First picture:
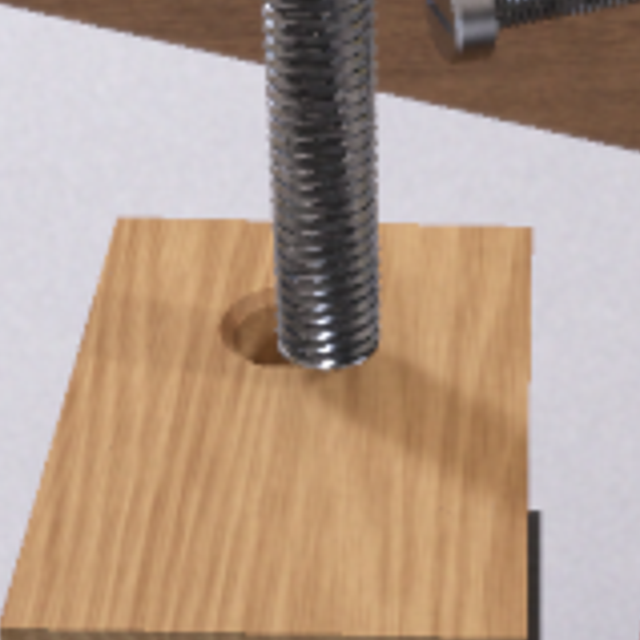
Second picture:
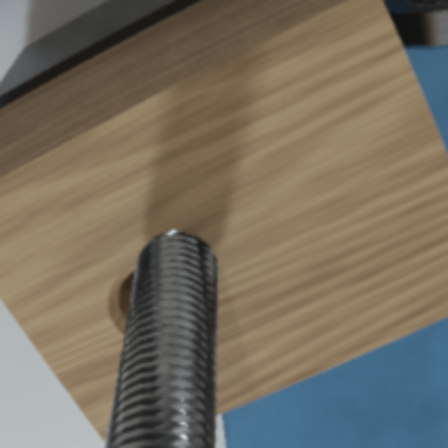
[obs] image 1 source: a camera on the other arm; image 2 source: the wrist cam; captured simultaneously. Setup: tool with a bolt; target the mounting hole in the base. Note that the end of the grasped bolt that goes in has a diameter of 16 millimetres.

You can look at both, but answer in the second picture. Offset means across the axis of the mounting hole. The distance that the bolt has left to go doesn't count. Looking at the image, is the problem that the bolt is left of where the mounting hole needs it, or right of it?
It's right of it.
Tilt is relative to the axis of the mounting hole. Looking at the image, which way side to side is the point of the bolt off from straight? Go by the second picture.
Right
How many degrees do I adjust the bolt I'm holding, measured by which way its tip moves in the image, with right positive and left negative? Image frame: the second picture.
-3°
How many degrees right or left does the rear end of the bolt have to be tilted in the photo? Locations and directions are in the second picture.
3° right.
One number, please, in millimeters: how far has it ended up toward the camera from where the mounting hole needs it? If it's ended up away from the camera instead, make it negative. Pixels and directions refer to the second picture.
+11 mm
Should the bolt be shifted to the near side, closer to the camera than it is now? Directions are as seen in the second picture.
No
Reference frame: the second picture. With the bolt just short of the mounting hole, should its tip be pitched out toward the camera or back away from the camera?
Back away from the camera
